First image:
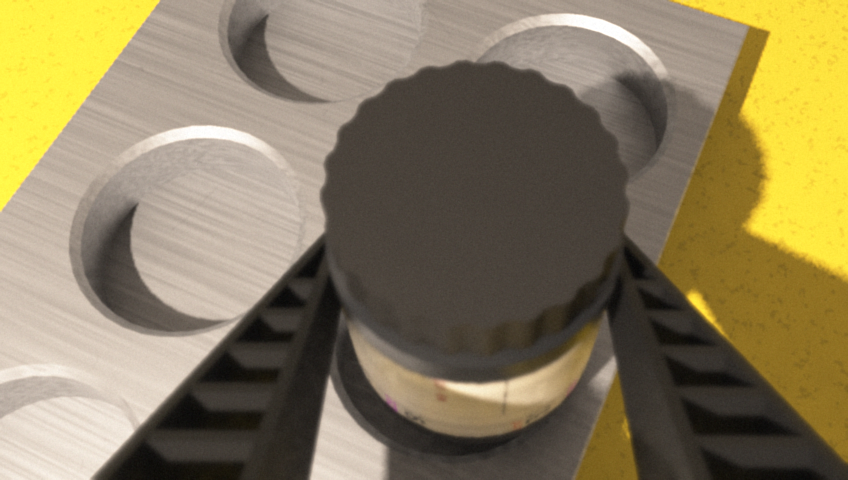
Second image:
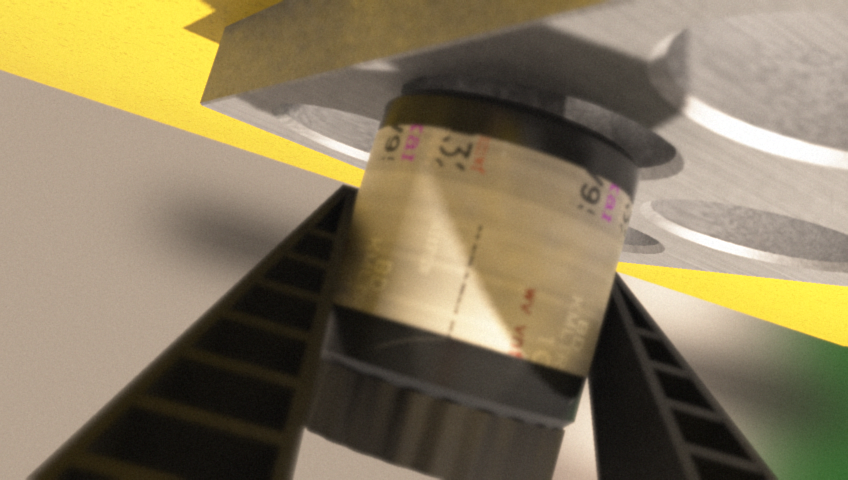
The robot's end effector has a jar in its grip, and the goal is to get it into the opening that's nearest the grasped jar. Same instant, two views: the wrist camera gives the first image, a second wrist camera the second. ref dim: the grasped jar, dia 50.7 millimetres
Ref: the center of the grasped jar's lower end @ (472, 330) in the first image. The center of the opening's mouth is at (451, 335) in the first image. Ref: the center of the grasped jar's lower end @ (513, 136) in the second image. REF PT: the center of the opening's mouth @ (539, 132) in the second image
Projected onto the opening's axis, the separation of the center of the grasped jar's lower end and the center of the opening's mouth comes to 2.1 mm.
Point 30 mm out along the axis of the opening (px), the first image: (449, 279)
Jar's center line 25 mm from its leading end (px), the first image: (473, 283)
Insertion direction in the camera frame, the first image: [0.03, 0.45, 0.89]
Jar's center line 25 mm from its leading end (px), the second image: (477, 260)
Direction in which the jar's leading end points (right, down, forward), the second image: [0.28, -0.95, 0.11]
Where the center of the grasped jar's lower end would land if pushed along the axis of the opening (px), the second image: (516, 126)
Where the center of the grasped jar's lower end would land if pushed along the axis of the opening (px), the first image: (472, 333)
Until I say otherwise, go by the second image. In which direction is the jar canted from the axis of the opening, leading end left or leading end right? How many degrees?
0.0°
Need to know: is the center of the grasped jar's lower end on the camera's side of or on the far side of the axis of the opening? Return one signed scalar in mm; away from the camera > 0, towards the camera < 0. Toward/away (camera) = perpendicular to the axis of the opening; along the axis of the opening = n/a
0
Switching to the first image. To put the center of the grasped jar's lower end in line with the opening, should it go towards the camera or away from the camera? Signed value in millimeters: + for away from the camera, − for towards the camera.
0
